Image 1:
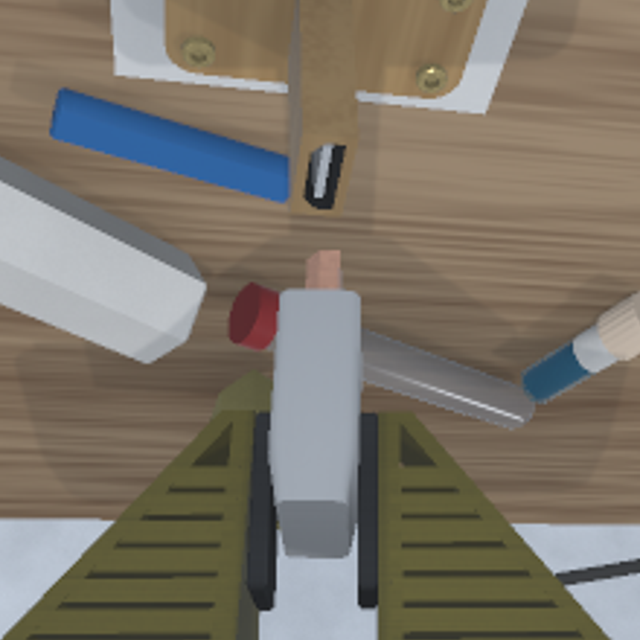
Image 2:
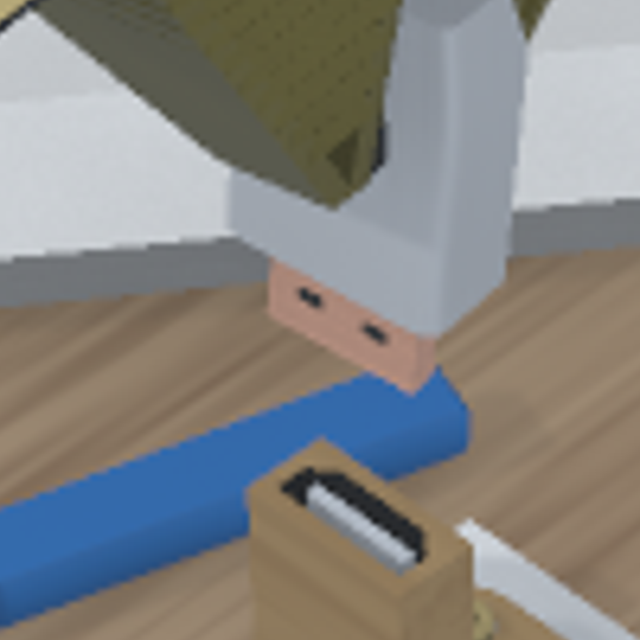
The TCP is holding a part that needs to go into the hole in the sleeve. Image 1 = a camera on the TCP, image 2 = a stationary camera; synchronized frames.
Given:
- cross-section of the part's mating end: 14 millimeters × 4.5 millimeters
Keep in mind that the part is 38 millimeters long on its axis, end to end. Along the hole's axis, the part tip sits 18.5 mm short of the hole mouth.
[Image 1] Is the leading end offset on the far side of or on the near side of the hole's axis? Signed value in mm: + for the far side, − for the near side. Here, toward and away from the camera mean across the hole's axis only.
0

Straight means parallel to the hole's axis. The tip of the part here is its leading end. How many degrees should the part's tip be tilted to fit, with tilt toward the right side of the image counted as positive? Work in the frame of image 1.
-3°

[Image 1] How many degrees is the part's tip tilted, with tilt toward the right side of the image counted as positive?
3°

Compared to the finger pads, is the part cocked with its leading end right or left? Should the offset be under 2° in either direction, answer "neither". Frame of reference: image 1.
neither

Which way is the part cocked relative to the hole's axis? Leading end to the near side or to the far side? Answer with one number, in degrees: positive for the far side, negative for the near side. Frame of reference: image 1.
4

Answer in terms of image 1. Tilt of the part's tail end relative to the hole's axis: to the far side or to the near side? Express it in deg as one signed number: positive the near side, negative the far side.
4

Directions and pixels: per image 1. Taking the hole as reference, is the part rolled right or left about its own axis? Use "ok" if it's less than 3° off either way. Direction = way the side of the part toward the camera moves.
Left

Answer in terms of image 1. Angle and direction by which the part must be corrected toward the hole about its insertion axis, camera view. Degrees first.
10° clockwise
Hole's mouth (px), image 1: (322, 177)
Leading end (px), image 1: (325, 281)
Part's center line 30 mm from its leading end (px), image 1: (317, 472)
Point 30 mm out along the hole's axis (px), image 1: (328, 352)
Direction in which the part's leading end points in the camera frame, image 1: [-0.01, -0.87, 0.50]
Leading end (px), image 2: (356, 341)
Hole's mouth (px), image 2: (359, 515)
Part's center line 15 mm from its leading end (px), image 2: (370, 195)
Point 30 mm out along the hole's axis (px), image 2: (351, 230)
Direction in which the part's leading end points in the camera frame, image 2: [-0.14, 0.83, 0.55]
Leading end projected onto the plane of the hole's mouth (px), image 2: (361, 515)
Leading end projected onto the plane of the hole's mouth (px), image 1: (322, 177)
